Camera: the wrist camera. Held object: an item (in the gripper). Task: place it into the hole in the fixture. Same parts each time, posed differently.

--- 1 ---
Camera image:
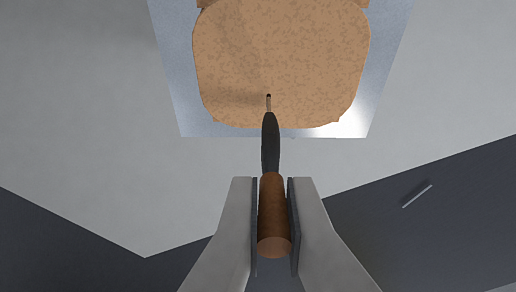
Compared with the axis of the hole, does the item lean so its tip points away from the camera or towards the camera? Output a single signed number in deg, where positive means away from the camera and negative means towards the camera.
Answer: 0

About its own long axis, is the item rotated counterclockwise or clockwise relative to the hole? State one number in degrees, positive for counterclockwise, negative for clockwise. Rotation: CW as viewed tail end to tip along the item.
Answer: 0

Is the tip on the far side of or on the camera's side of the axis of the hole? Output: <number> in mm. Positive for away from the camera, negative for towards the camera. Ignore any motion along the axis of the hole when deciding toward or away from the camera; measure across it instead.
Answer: 0.0

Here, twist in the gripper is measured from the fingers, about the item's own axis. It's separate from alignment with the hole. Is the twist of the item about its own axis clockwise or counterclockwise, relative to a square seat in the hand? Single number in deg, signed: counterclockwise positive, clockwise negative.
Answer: 0

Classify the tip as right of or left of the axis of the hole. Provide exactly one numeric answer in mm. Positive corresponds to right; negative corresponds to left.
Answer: 0.0

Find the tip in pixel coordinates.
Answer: x=268, y=103

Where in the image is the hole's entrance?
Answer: x=268, y=100

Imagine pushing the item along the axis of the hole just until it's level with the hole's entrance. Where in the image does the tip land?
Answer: x=268, y=100

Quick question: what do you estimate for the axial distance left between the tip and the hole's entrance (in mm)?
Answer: 1.8

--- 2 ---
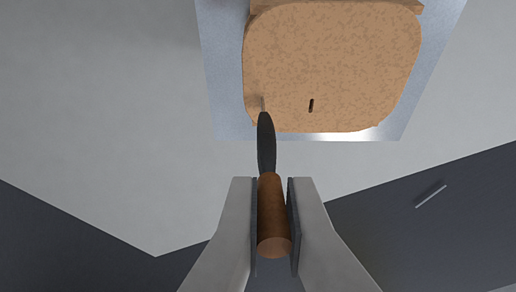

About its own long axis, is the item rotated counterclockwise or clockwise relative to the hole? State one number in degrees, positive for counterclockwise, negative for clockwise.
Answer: 0

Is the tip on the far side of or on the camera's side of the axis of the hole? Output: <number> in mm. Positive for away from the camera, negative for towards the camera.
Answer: -5.5

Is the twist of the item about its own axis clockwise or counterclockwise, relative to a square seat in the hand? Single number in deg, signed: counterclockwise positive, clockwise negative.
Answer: 0

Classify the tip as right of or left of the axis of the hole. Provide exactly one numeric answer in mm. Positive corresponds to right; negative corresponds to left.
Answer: -20.5

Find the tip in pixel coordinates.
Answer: x=262, y=102

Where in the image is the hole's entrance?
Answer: x=311, y=106

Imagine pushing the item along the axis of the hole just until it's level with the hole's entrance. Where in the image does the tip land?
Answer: x=262, y=101

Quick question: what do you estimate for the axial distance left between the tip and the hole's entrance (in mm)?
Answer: 0.6

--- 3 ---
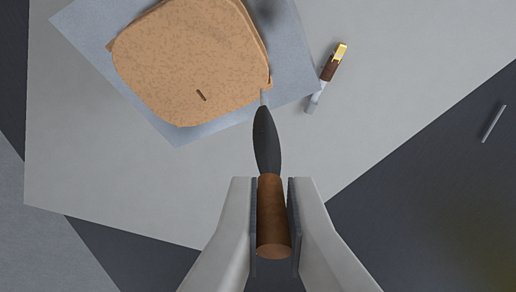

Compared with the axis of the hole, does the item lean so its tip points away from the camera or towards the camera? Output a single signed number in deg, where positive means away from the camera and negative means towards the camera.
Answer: -6

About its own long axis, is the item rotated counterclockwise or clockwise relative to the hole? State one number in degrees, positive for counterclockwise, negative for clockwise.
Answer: -4

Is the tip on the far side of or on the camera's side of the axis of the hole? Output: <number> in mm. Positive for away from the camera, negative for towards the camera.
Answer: -20.1

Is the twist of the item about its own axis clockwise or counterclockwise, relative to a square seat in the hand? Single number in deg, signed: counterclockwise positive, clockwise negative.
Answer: +22

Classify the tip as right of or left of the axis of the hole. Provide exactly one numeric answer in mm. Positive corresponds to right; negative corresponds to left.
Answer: +27.8

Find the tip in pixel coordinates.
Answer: x=263, y=94

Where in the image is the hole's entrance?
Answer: x=201, y=95

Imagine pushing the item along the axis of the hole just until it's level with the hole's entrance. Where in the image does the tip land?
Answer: x=263, y=69

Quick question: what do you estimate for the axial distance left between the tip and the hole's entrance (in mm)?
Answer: 20.8

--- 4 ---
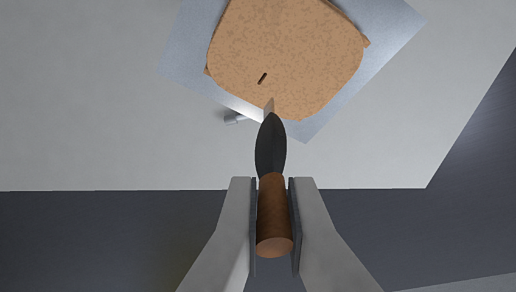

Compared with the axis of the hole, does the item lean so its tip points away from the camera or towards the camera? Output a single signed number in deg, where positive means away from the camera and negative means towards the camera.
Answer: 0

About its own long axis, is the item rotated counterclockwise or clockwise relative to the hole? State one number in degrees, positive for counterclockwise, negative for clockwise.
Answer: +1

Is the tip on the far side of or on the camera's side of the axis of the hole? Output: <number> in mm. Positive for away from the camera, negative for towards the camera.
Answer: -1.1

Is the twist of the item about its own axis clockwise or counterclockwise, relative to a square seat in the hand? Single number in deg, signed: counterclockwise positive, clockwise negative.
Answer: -30

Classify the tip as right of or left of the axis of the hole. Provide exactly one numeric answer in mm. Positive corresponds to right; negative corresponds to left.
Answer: +2.6

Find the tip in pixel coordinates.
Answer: x=268, y=103

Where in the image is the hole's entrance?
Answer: x=262, y=78

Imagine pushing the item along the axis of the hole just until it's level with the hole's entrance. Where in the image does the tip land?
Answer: x=267, y=76

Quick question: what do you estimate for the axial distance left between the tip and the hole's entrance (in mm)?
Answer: 22.5

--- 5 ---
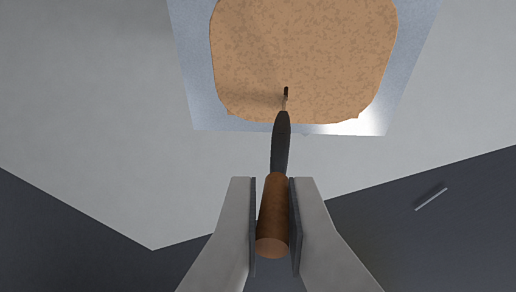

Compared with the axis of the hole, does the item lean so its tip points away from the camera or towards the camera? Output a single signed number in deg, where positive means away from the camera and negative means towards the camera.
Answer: -1

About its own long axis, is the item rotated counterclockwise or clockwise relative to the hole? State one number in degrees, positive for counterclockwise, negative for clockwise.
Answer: 0

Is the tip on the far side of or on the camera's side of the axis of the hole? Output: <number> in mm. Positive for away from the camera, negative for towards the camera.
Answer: +3.4

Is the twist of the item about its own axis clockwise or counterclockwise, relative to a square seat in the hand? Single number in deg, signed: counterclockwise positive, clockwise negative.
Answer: 0

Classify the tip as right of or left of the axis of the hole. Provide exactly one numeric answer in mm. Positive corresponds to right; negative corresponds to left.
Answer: -0.6

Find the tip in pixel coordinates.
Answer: x=284, y=101

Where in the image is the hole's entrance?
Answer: x=285, y=94

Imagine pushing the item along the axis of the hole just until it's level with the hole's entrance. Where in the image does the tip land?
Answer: x=284, y=101

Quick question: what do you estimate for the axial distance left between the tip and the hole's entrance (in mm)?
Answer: 0.2

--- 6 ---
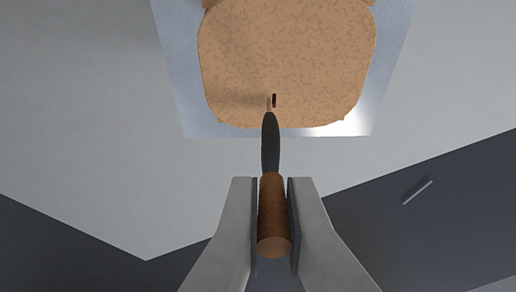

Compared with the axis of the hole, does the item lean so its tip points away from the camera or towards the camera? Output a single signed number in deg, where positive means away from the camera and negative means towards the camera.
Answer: 0

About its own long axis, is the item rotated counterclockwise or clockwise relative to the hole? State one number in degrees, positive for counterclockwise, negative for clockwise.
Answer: 0

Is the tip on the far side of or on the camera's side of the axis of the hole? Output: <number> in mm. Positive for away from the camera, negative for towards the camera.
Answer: +0.2

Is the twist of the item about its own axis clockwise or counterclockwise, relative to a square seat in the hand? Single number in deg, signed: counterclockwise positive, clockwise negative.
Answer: 0

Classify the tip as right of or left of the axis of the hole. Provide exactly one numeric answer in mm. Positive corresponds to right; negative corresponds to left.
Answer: -2.4

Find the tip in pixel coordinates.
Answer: x=268, y=103

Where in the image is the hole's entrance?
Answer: x=274, y=100

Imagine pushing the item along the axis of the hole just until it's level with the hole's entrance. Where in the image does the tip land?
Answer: x=268, y=101

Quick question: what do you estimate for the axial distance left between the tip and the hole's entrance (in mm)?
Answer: 1.3

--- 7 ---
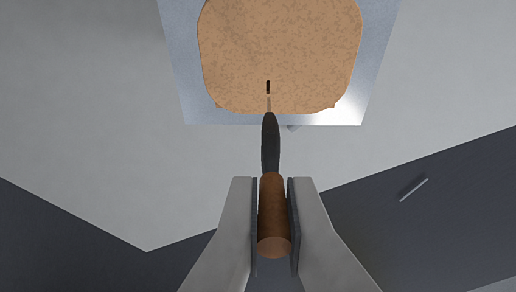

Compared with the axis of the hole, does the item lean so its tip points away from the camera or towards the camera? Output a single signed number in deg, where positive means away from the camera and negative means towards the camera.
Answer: 0

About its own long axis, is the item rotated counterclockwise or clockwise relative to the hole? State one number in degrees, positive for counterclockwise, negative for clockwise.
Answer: 0

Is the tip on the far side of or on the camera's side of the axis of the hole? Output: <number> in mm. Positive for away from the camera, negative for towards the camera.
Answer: 0.0

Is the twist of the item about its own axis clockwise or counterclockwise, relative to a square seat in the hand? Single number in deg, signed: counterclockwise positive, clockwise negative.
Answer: 0

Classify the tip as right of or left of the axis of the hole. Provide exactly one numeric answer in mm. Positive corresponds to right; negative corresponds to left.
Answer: -0.1

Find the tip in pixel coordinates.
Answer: x=268, y=103

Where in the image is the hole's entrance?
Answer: x=268, y=87

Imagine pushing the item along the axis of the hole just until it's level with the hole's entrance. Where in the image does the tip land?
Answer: x=268, y=87

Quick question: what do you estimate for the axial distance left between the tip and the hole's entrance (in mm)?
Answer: 12.7
